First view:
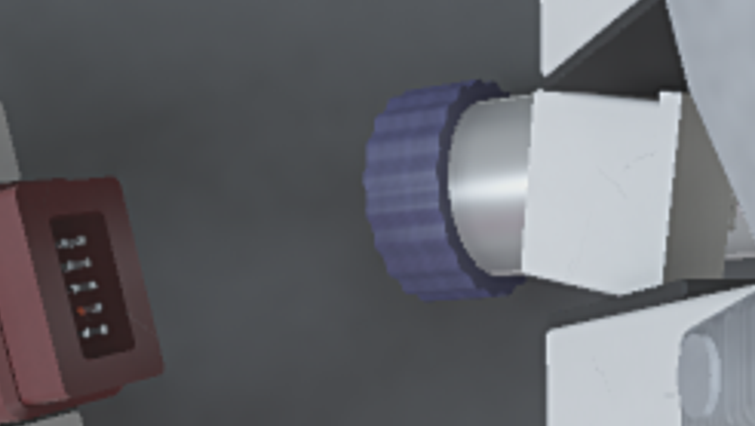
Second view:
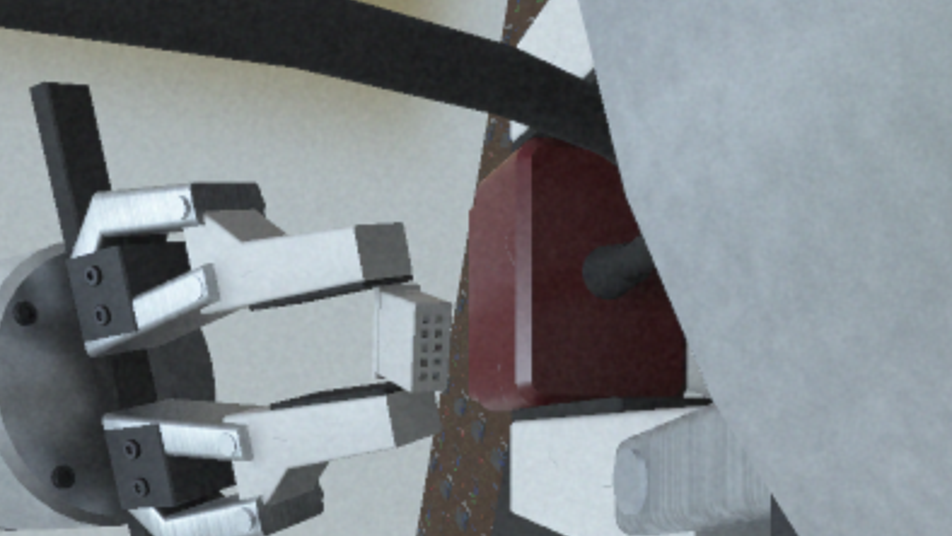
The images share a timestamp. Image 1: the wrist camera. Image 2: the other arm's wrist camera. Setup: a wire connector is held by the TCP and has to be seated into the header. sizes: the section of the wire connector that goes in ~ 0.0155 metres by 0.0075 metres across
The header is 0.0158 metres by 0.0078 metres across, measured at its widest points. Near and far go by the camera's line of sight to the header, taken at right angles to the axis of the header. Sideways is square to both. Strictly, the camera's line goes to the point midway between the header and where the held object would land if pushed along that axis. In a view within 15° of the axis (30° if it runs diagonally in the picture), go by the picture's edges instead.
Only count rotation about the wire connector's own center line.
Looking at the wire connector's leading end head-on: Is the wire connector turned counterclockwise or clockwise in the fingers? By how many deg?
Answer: clockwise, 8°
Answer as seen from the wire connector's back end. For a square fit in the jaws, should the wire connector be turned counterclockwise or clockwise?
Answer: clockwise
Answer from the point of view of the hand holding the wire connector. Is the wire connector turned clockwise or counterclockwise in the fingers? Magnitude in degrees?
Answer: counterclockwise, 8°
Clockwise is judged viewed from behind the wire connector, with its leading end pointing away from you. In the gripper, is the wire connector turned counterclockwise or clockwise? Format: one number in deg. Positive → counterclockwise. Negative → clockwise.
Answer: 8
